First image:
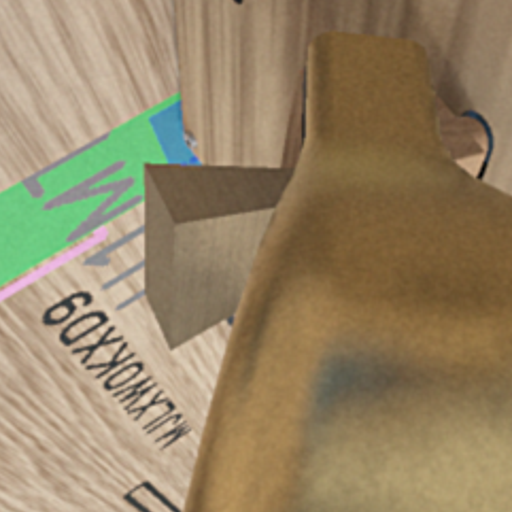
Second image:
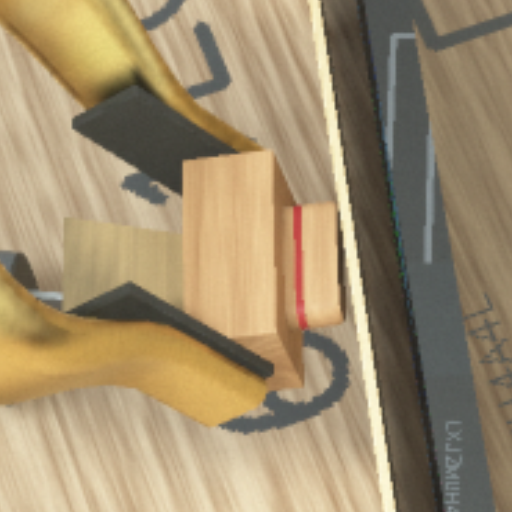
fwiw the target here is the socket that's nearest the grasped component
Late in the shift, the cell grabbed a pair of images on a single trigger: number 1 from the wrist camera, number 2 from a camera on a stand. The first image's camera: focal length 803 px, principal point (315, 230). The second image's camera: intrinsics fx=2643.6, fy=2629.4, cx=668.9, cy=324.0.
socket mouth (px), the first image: (463, 175)
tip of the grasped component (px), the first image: (457, 179)
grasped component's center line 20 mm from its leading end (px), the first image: (334, 214)
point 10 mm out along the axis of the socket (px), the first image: (407, 202)
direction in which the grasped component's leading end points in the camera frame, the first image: [0.88, -0.25, 0.40]
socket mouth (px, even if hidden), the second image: (348, 261)
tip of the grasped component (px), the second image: (340, 261)
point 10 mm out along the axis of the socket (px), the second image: (286, 270)
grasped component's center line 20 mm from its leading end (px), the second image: (218, 277)
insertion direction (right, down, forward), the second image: [0.98, -0.15, 0.11]
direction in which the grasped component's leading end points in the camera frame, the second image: [0.99, -0.12, -0.04]
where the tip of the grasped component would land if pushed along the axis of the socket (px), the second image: (348, 260)
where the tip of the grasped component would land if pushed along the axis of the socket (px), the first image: (464, 176)

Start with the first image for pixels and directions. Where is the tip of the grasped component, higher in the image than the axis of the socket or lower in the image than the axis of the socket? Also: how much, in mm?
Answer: 0 mm

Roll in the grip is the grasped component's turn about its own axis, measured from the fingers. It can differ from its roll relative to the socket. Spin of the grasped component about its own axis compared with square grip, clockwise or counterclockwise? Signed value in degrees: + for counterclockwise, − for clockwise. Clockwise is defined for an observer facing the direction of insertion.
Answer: -4

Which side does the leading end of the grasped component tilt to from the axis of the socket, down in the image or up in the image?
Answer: down
